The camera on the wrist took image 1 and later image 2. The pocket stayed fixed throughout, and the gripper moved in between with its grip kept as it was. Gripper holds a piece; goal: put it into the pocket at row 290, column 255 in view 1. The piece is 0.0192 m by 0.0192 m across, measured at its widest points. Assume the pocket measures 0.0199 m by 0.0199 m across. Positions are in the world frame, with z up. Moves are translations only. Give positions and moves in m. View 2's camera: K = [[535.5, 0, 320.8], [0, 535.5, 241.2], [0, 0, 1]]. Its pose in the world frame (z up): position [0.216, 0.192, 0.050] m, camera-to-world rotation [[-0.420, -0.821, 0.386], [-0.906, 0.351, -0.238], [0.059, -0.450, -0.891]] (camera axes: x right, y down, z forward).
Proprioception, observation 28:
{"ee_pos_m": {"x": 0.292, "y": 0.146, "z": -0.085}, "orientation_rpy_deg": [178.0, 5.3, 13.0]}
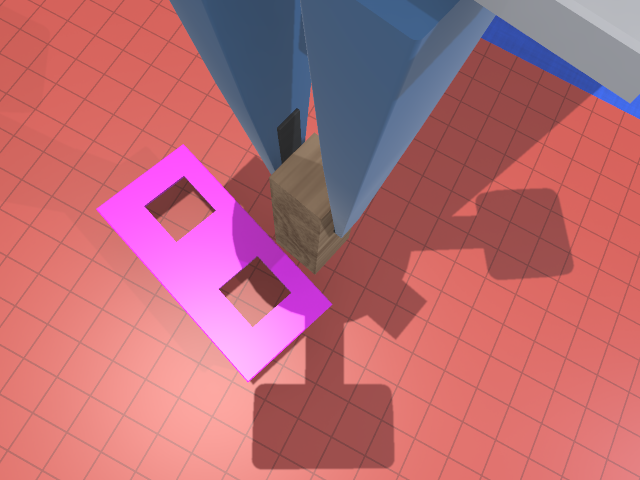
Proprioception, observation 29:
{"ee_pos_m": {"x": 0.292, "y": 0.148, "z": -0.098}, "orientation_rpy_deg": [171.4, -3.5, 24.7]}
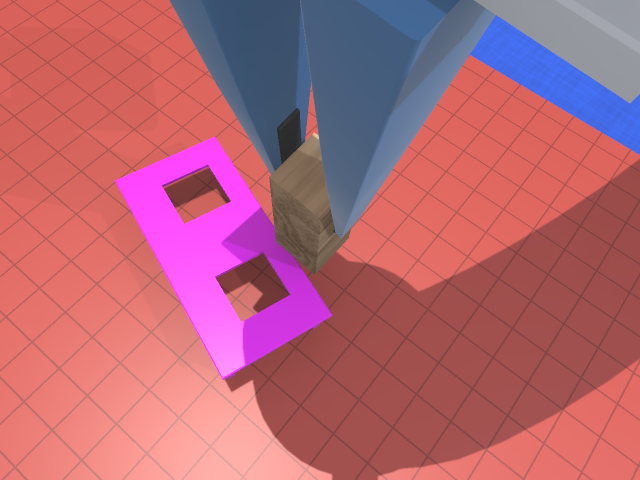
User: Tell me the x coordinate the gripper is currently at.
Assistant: 0.292
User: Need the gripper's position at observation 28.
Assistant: {"x": 0.292, "y": 0.146, "z": -0.085}
